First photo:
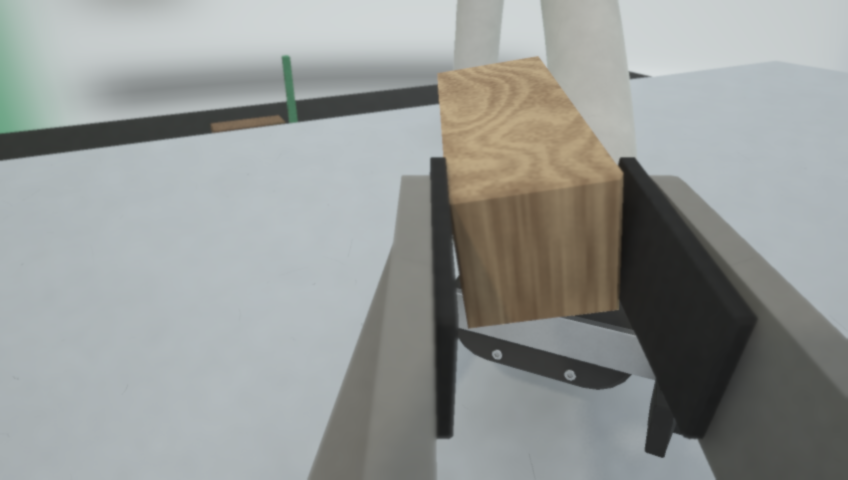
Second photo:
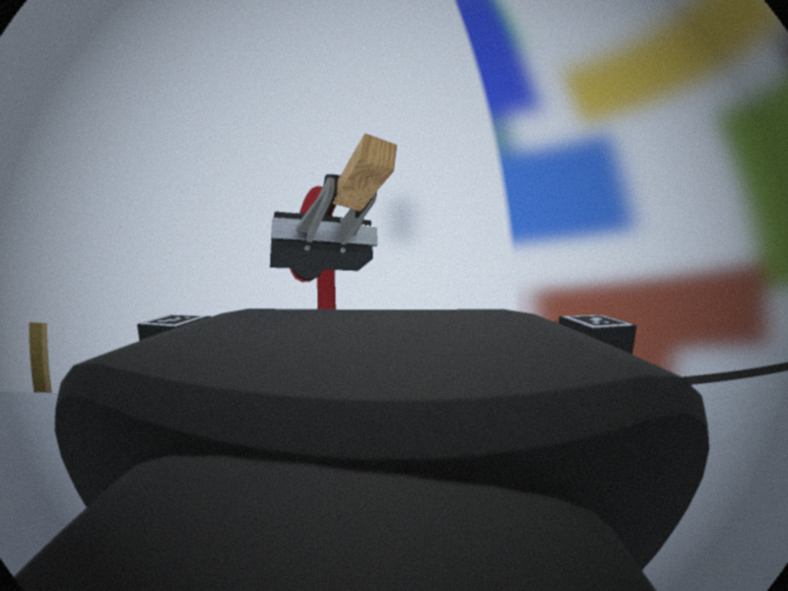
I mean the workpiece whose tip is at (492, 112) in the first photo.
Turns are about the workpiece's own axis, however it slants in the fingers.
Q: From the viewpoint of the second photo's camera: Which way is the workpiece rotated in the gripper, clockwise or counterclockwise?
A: clockwise
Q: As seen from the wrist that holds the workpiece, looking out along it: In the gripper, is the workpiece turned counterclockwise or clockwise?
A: counterclockwise
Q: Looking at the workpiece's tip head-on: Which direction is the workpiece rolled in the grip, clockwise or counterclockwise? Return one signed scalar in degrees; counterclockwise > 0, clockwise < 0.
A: -10
